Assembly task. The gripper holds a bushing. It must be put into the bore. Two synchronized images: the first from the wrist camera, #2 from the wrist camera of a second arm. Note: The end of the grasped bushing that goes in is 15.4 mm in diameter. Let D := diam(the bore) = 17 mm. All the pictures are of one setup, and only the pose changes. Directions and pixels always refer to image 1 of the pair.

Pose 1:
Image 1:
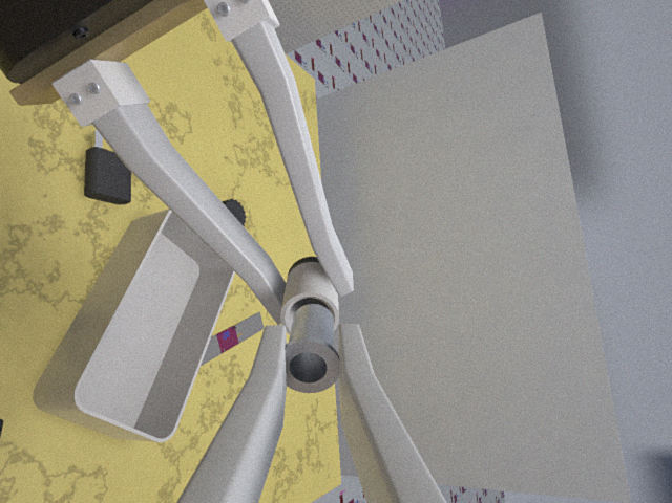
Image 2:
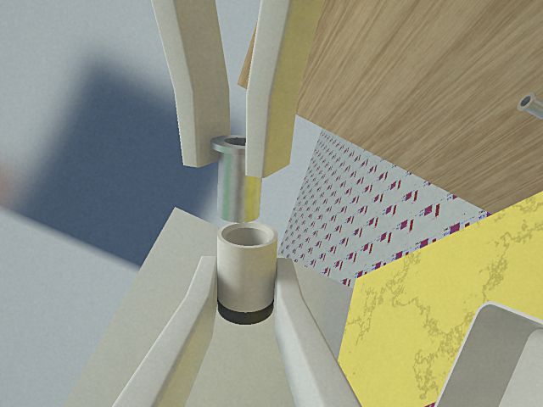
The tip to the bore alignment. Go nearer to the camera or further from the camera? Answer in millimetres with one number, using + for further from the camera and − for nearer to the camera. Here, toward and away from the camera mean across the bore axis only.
4.6
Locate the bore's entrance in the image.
(309, 318)
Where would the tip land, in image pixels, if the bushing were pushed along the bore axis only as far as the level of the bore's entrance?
(314, 308)
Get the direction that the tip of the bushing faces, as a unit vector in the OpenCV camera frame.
[0.02, -0.41, 0.91]

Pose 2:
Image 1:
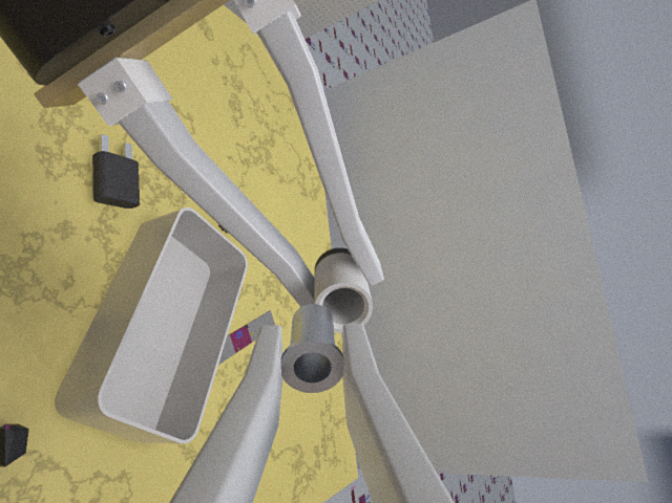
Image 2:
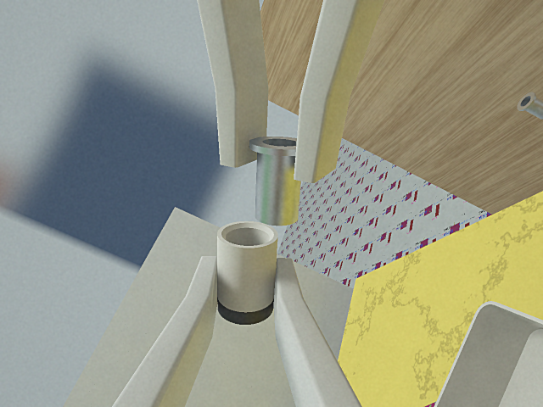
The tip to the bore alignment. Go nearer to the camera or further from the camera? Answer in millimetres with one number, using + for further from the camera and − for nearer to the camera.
1.6
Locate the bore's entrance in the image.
(343, 308)
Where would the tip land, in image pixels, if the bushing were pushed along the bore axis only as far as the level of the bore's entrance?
(312, 306)
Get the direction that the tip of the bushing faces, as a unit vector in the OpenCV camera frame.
[-0.04, -0.42, 0.91]

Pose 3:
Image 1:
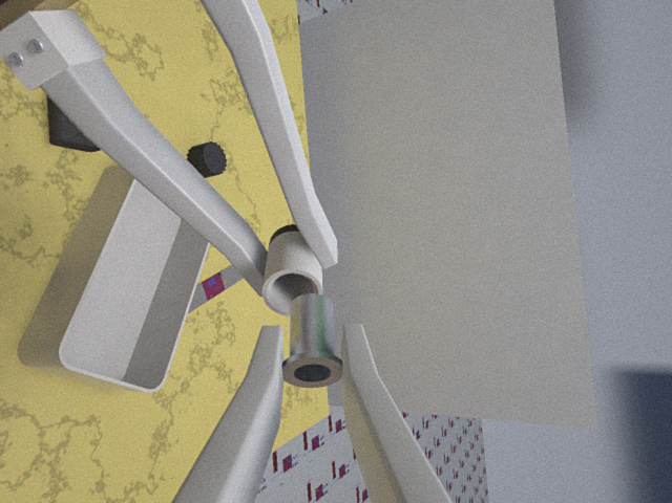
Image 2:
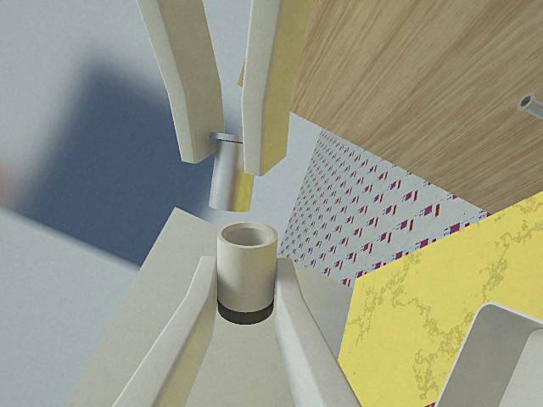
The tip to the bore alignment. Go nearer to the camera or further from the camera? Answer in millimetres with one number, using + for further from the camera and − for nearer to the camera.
2.0
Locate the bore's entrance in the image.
(292, 293)
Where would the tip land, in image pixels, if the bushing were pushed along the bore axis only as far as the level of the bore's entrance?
(311, 290)
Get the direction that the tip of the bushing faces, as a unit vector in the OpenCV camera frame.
[-0.05, -0.73, 0.68]

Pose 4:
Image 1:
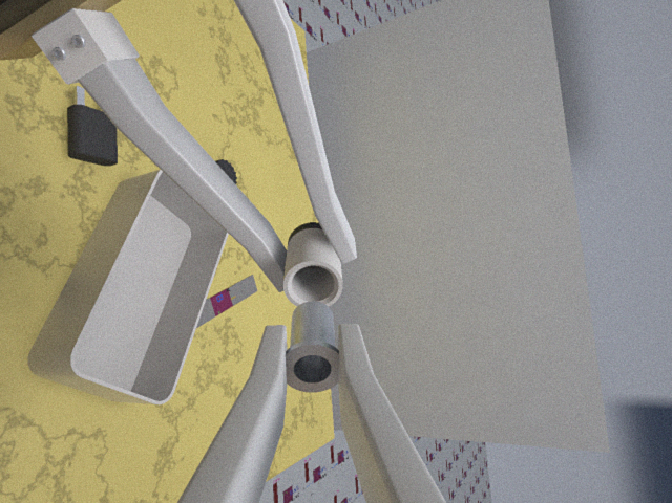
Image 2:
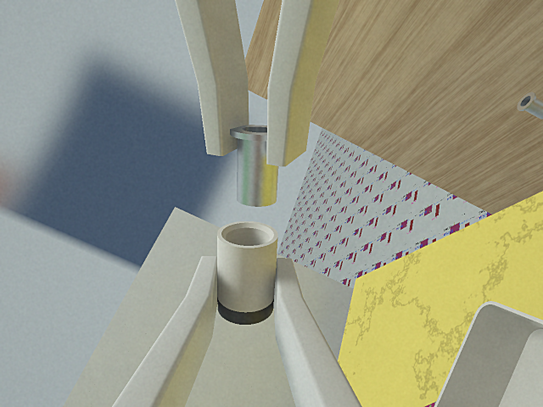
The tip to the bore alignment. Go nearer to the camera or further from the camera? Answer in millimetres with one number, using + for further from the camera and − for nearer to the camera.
-6.0
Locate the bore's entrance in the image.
(313, 286)
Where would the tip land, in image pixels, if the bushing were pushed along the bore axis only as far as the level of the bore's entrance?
(312, 298)
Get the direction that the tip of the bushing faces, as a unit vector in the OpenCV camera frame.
[-0.04, -0.49, 0.87]

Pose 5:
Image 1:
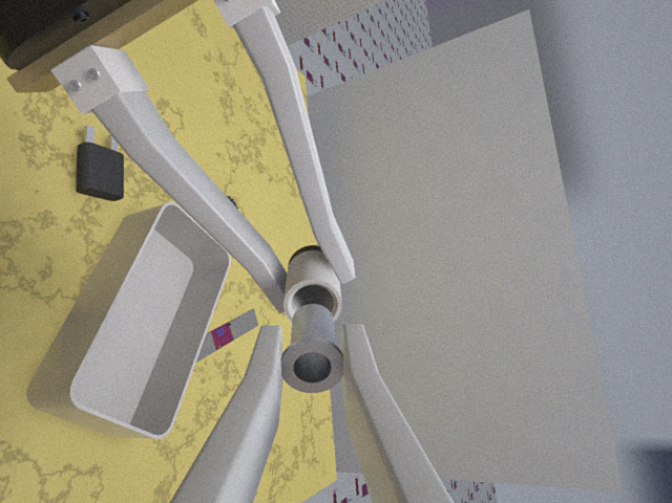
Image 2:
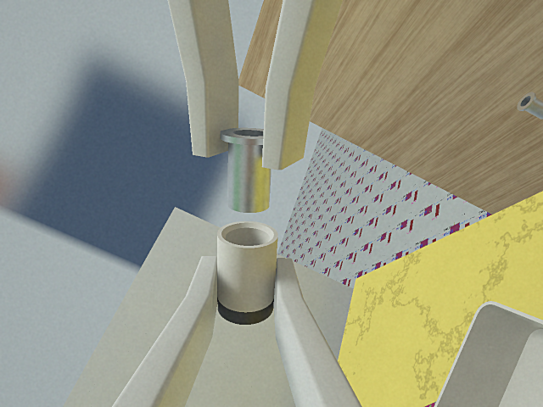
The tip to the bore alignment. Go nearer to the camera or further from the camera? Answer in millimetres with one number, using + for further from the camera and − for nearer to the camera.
0.0
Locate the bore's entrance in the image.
(312, 305)
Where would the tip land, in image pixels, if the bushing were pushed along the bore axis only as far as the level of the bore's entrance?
(312, 305)
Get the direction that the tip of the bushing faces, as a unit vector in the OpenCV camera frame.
[-0.04, -0.41, 0.91]
